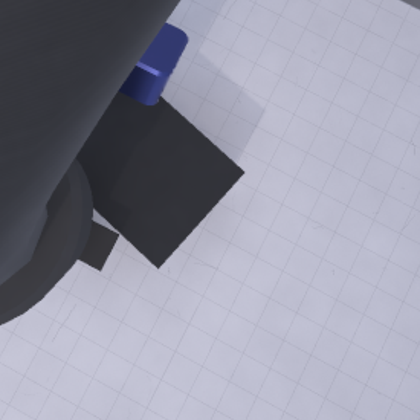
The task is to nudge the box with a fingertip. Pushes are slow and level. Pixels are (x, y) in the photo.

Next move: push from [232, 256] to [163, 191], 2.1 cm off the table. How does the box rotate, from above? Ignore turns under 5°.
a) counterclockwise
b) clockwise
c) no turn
c
